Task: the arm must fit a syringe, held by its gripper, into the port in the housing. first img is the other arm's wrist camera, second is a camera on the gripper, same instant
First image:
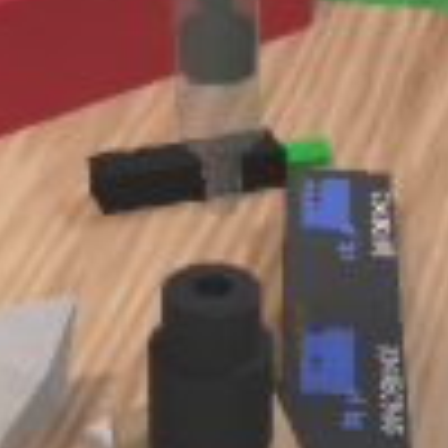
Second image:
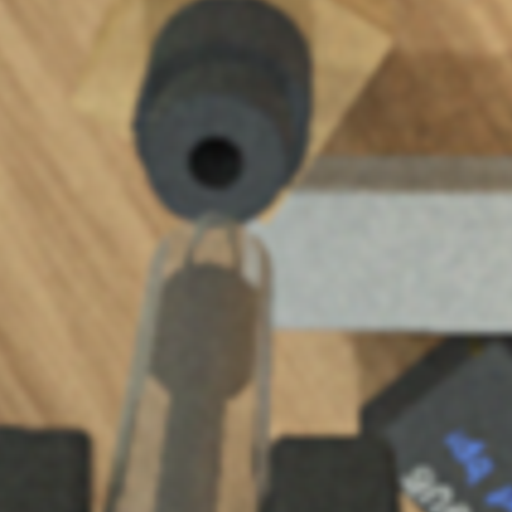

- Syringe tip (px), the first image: [223, 209]
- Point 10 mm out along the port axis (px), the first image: [212, 222]
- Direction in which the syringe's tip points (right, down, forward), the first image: [0.06, 0.83, 0.56]
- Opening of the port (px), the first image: [212, 286]
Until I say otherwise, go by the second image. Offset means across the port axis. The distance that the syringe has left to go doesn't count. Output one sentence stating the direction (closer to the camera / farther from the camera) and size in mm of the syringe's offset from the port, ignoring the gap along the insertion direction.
The syringe is 2.5 mm farther from the camera.
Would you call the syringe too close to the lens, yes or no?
No
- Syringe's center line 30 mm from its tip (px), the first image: [215, 2]
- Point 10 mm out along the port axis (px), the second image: [209, 201]
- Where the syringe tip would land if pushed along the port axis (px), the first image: [222, 277]
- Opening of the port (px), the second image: [215, 162]
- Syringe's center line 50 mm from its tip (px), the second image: [188, 480]
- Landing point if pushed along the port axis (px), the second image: [223, 188]
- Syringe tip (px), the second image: [216, 232]
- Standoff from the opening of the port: 10.8 mm
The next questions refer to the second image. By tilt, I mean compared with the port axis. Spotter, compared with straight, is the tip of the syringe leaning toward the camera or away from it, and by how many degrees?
Away from the camera, 3°
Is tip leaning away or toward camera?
away
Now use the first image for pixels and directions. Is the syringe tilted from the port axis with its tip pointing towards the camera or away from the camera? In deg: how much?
Away, 1 deg
